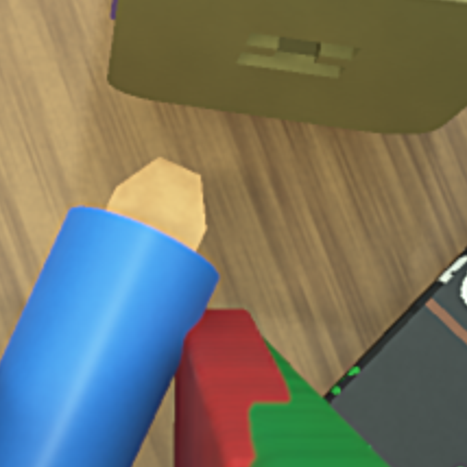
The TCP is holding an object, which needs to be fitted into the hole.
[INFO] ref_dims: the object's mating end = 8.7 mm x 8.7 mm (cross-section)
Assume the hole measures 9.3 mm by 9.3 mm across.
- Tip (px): (177, 170)
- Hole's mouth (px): (296, 56)
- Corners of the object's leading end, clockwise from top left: (159, 156), (200, 175), (195, 183), (155, 165)
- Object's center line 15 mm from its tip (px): (109, 319)
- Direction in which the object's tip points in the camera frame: [0.42, -0.90, 0.14]
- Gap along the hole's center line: 10.4 mm
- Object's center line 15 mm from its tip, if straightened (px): (155, 332)
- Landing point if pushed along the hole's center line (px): (192, 62)
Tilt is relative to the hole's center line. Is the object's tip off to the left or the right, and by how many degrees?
The right, 16.5°
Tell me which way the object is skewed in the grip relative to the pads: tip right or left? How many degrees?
25.0° right
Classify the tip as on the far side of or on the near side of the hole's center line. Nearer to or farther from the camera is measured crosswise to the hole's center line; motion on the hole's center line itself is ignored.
Far side
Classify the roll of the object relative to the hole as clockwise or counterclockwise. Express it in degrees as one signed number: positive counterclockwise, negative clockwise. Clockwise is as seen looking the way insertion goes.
-0.5
